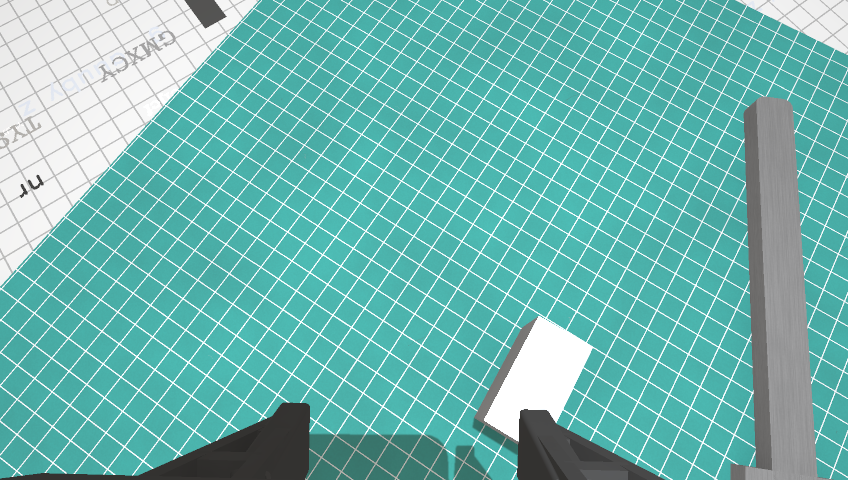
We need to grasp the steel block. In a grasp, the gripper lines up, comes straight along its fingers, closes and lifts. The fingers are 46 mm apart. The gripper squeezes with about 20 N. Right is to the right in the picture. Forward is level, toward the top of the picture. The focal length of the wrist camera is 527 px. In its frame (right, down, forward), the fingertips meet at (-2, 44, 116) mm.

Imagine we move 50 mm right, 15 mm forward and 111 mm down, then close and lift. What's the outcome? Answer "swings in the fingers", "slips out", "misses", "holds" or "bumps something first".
holds
